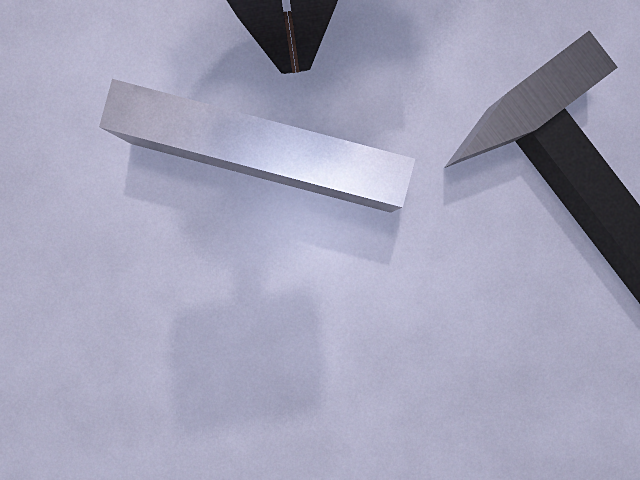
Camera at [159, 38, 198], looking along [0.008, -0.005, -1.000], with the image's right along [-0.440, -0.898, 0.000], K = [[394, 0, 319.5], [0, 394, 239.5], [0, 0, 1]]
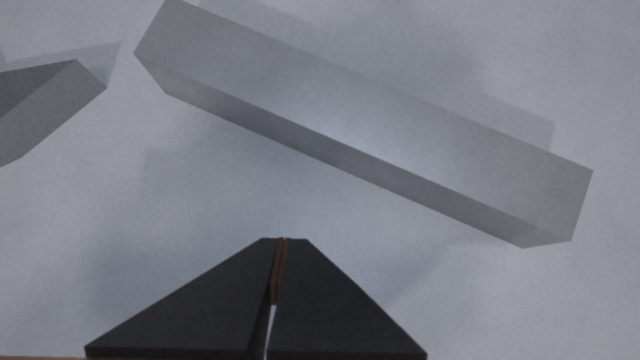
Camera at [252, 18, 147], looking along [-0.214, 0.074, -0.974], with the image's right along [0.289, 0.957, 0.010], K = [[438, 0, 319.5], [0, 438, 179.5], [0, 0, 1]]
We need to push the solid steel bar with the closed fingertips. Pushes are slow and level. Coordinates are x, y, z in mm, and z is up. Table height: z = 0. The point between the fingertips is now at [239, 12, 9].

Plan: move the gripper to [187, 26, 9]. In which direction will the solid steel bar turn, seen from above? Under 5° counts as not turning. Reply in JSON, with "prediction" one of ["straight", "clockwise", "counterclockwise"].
{"prediction": "clockwise"}
